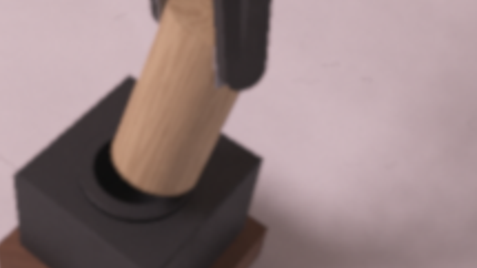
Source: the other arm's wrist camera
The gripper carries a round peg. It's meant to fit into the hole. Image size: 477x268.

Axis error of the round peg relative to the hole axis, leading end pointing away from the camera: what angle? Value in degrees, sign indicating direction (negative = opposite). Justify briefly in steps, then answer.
Leading end at x=155, y=159
30 mm back along its center line: x=193, y=74
If it were straight, that would be at x=165, y=80
The difference has a component of 11.3 px farther from the camera
At about 3.13 px/mm, that's 11.3 / 3.13 = 3.6 mm
Its top leans asin(3.6 / 30) = 7° that way, so its leading end points closer to the camera
=> -7
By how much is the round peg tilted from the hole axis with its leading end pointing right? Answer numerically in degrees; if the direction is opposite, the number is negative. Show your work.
Leading end at x=155, y=159
30 mm back along its center line: x=193, y=74
If it were straight, that would be at x=165, y=80
The difference has a component of 27.6 px right
At about 4.34 px/mm, that's 27.6 / 4.34 = 6.4 mm
Its top leans asin(6.4 / 30) = 12° that way, so its leading end points left
=> -12
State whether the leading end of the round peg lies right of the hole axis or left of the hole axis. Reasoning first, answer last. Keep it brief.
Leading end at x=155, y=159, hole at x=136, y=167
Gap along the axis ≈ 6.8 mm
Pushed straight in, it lands at x=154, y=174
Its miss has a component of 18.1 px right
Scale that way ≈ 3.78 px/mm
Offset = 18.1 / 3.78 = 4.8 mm
=> Right
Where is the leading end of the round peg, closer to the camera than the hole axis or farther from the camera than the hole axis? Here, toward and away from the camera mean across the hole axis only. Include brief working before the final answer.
Leading end at x=155, y=159, hole at x=136, y=167
Gap along the axis ≈ 6.8 mm
Pushed straight in, it lands at x=154, y=174
Its miss has a component of 4.6 px closer to the camera
Scale that way ≈ 3.06 px/mm
Offset = 4.6 / 3.06 = 1.5 mm
=> Closer
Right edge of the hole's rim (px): x=181, y=173
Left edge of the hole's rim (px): x=92, y=162
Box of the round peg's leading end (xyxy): [112, 126, 198, 194]
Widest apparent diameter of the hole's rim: 89 px
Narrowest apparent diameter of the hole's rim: 71 px
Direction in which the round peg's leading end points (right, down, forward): [-0.23, 0.74, 0.64]
